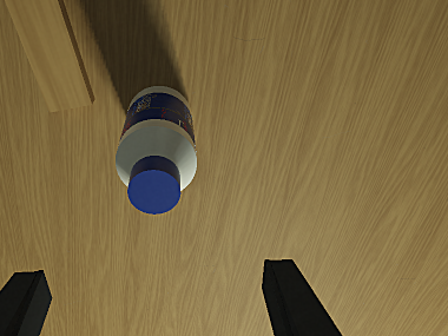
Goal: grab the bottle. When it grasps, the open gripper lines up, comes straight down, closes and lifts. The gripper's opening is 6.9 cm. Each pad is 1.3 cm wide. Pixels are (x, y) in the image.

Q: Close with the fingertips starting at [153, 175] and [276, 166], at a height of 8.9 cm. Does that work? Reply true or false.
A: false
